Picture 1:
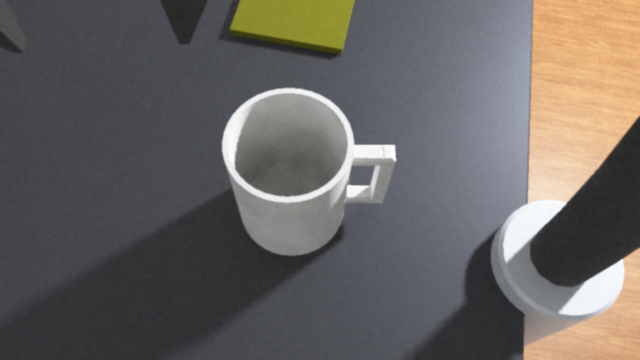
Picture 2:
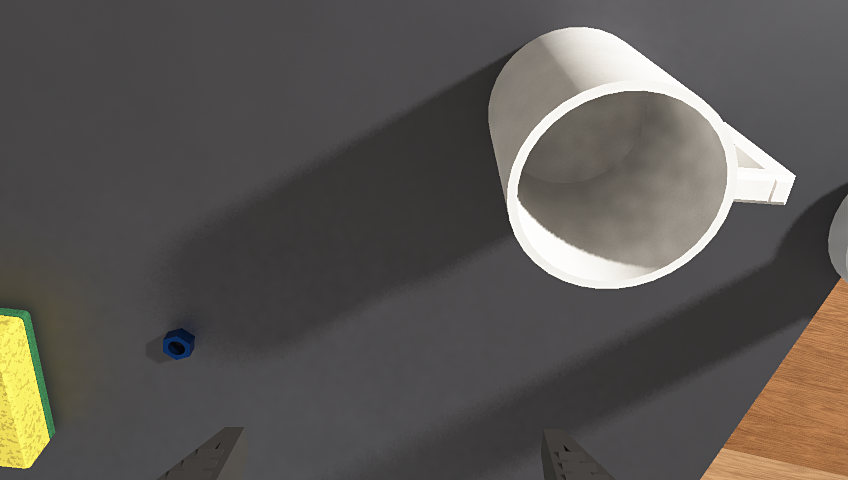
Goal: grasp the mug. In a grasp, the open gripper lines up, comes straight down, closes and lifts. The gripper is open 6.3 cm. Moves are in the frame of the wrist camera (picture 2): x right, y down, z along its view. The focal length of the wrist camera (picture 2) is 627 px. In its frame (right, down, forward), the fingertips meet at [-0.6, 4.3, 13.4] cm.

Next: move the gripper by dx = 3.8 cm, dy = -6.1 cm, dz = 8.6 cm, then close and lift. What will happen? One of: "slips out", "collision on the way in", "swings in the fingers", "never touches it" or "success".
never touches it

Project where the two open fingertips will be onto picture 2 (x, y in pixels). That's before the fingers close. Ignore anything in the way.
[423, 186] and [604, 186]

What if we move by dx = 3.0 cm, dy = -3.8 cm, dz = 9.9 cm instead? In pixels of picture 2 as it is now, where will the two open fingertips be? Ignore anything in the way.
[402, 252] and [573, 252]

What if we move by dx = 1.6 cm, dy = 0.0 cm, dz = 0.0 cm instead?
[320, 438] and [615, 440]
